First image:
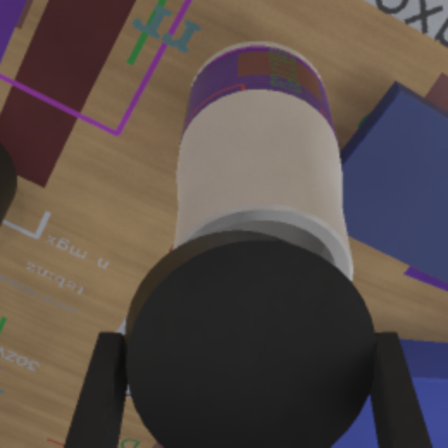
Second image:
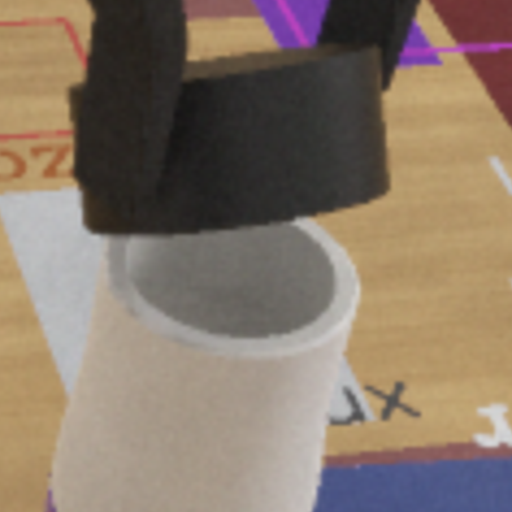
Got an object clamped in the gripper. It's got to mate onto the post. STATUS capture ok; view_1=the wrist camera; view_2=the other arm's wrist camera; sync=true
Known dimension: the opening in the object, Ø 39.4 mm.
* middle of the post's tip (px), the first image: (261, 279)
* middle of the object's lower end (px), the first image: (235, 337)
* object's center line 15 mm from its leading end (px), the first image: (250, 356)
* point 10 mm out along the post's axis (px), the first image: (262, 312)
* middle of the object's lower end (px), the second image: (235, 209)
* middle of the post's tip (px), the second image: (231, 268)
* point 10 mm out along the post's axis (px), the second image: (243, 214)
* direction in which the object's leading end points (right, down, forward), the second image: [0.15, 0.95, 0.26]
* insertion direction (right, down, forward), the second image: [-0.07, 0.68, 0.73]
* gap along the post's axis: 14.8 mm
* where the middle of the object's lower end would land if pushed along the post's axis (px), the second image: (217, 289)
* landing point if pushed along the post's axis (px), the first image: (236, 287)
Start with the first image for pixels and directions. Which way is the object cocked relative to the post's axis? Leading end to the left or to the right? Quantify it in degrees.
10.8° left
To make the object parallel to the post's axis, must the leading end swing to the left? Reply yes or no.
no
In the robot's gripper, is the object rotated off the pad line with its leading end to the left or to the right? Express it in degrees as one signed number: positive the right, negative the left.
-10.7
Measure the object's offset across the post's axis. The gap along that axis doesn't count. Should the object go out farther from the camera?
No
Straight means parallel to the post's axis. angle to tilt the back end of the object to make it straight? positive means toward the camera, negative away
-32.6°
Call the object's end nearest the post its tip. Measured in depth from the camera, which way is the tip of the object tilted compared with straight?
Away from the camera
